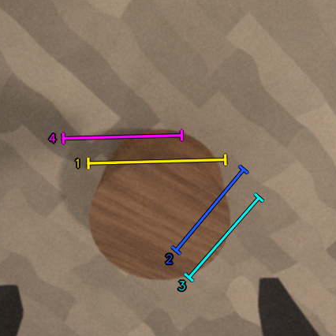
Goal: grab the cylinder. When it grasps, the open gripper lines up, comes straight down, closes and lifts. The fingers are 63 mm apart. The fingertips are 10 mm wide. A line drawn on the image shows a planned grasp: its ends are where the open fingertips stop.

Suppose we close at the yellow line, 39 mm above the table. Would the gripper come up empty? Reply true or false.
true
